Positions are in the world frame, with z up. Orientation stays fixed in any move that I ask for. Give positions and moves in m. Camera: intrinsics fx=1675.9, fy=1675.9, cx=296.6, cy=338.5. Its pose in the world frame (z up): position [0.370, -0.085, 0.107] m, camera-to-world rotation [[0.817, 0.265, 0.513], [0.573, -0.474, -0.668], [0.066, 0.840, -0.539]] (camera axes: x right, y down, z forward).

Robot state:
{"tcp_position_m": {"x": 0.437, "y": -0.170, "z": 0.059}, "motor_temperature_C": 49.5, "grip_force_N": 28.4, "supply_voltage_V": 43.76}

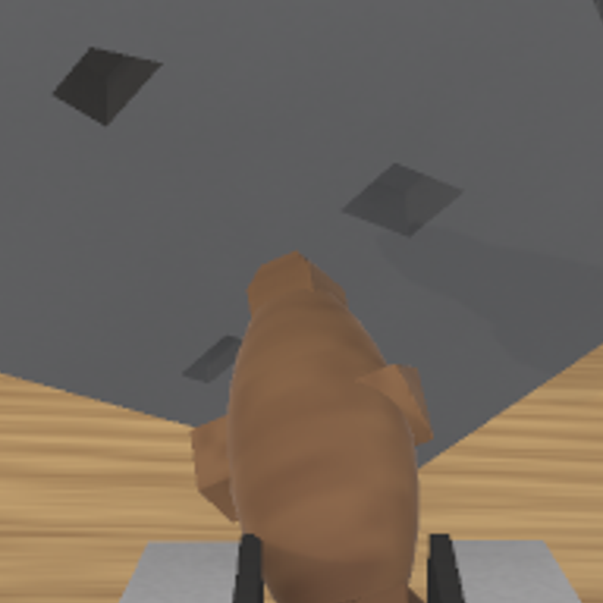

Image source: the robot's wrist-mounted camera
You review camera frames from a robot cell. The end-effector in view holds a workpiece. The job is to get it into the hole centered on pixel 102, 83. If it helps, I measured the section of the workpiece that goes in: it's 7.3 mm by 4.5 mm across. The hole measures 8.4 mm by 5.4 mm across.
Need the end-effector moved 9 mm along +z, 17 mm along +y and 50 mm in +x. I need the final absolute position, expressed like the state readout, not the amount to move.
{"x": 0.487, "y": -0.153, "z": 0.068}
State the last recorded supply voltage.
43.76 V
